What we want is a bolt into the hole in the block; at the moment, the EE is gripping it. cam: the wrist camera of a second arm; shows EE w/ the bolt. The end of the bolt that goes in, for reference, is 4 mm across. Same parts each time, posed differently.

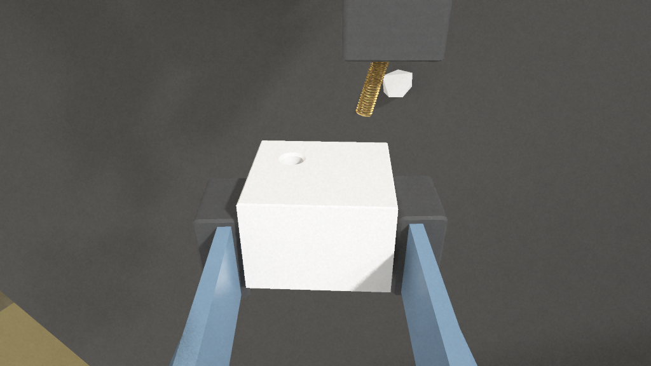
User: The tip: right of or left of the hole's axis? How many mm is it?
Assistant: right, 15.4 mm

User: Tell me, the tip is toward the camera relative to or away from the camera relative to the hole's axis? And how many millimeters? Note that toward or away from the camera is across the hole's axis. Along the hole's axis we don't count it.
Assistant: away, 20.0 mm

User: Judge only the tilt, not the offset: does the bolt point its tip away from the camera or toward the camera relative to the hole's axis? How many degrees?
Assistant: away, 1.2 deg

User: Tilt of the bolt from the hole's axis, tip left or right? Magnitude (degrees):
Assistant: left, 14.7 deg

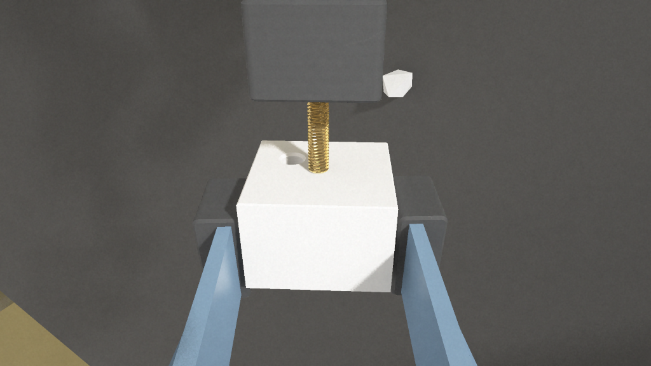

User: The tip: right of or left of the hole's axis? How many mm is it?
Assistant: right, 5.1 mm

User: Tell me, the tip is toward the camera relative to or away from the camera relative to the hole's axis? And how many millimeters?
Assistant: toward, 5.1 mm

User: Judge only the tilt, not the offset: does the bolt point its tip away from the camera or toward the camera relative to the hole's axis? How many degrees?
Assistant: toward, 1.2 deg

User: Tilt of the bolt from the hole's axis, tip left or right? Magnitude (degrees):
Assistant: left, 0.2 deg
